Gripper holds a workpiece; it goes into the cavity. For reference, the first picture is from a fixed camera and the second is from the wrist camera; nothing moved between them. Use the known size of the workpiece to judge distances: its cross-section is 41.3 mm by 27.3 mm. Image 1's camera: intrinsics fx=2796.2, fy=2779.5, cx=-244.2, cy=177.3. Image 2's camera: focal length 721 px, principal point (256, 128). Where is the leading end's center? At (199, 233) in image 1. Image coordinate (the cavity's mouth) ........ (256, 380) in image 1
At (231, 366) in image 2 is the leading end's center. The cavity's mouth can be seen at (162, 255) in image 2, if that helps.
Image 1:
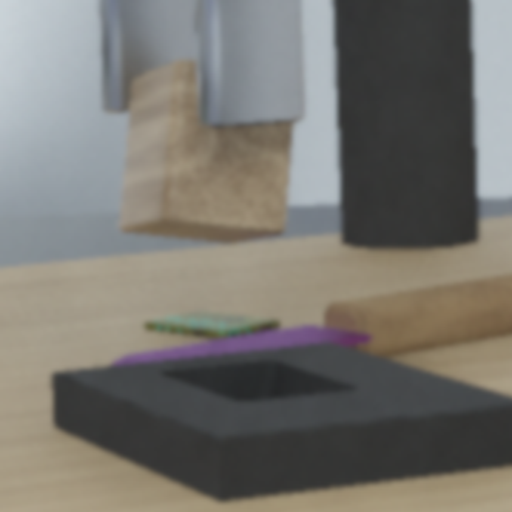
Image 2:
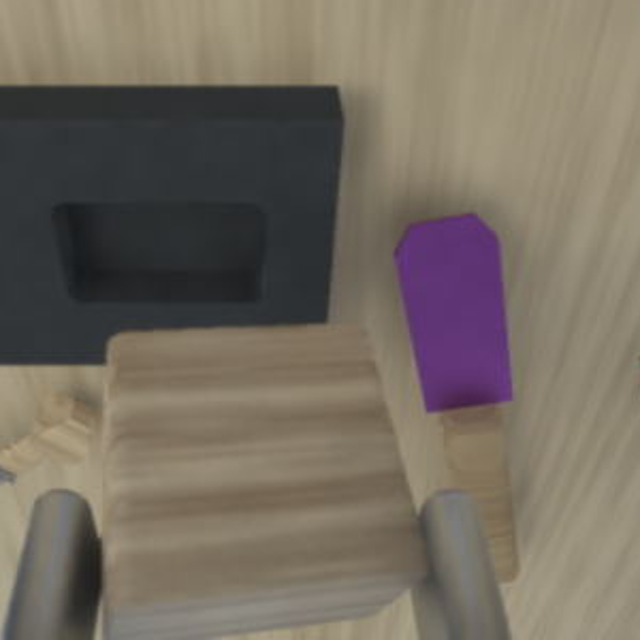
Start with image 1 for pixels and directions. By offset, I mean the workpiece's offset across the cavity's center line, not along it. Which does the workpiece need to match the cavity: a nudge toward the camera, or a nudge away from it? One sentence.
It needs a nudge toward the camera.
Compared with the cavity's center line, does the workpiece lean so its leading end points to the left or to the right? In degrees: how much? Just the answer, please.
left, 7°
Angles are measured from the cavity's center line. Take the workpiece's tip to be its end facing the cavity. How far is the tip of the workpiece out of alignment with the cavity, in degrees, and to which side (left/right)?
7 degrees, left
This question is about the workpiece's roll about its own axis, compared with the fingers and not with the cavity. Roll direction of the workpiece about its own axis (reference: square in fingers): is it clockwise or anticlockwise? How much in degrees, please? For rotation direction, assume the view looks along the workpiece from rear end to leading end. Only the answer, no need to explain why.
clockwise, 11°
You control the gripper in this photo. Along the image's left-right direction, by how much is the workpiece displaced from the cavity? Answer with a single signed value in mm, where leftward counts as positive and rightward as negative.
+11.0 mm
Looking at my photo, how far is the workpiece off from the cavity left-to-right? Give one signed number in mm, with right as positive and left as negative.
-11.0 mm
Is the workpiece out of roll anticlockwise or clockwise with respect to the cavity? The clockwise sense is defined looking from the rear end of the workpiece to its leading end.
clockwise
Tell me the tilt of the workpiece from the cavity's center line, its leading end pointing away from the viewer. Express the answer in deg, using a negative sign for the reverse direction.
-12
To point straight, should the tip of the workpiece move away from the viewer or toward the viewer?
away
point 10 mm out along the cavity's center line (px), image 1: (254, 334)
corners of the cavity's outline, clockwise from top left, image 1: (154, 372), (272, 359), (363, 389), (239, 403)
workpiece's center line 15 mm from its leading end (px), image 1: (205, 165)
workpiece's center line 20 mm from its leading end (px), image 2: (247, 493)
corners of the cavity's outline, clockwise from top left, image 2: (48, 203), (265, 203), (264, 302), (69, 302)
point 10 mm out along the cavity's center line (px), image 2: (156, 292)
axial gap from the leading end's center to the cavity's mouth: 30.9 mm
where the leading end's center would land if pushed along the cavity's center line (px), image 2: (235, 238)
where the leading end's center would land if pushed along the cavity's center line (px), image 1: (204, 372)
